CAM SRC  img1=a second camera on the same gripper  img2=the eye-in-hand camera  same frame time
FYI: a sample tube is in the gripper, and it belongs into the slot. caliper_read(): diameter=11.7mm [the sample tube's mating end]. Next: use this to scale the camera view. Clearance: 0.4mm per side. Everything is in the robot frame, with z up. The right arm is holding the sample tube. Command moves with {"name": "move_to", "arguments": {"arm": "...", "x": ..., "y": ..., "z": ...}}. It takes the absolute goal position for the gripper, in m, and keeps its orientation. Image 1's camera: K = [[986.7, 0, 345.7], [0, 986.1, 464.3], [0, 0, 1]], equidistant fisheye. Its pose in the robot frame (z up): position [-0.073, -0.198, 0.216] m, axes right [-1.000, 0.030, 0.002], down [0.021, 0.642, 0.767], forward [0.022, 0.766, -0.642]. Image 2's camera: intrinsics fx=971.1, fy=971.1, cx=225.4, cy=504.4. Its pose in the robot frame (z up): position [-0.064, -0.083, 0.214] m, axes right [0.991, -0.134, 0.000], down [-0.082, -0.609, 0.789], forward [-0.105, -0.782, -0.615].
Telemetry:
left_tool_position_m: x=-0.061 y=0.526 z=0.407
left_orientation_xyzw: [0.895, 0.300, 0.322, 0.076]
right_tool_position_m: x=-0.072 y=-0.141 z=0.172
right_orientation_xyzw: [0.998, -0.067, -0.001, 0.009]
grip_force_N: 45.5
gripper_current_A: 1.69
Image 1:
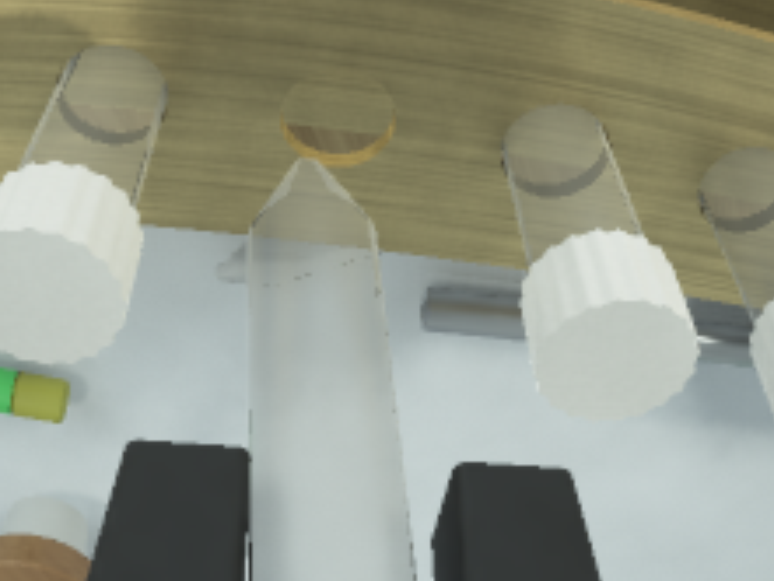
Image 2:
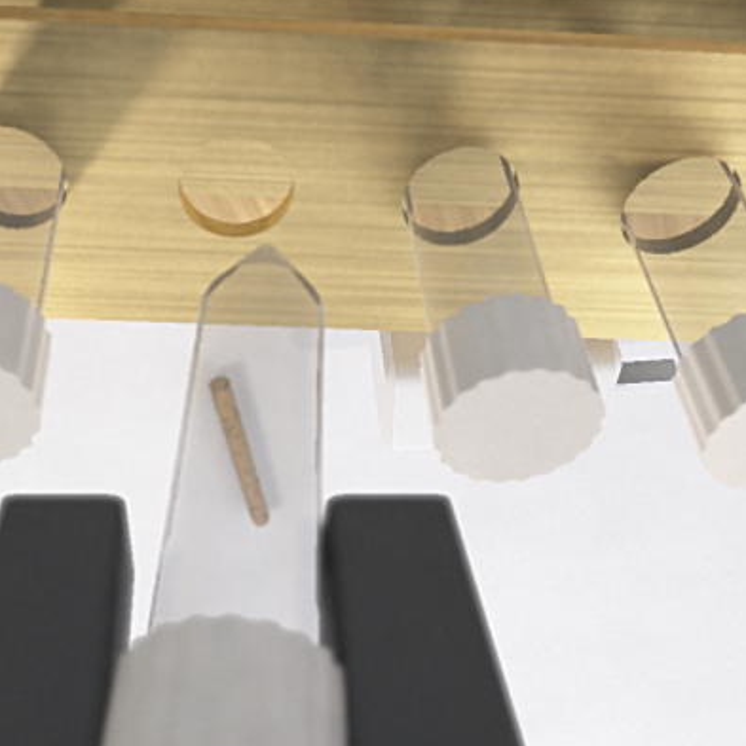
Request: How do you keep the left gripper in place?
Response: {"name": "move_to", "arguments": {"arm": "left", "x": -0.061, "y": 0.526, "z": 0.407}}

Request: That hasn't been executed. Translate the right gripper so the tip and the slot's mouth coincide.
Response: {"name": "move_to", "arguments": {"arm": "right", "x": -0.075, "y": -0.140, "z": 0.161}}

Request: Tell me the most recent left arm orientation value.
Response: [0.895, 0.300, 0.322, 0.076]
